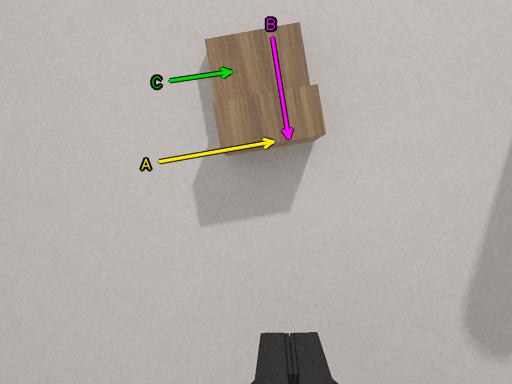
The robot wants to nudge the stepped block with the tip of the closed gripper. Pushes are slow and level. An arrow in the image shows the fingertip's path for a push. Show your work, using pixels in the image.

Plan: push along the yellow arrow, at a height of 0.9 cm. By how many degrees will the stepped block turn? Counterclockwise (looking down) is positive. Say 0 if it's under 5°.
Center of mass: (264, 101)
Path: (159, 161) to (272, 141)
Looking along the push, its line passes 2.5 cm right of the center of mass.
Pushing on the right turns it counterclockwise.
Answer: 36
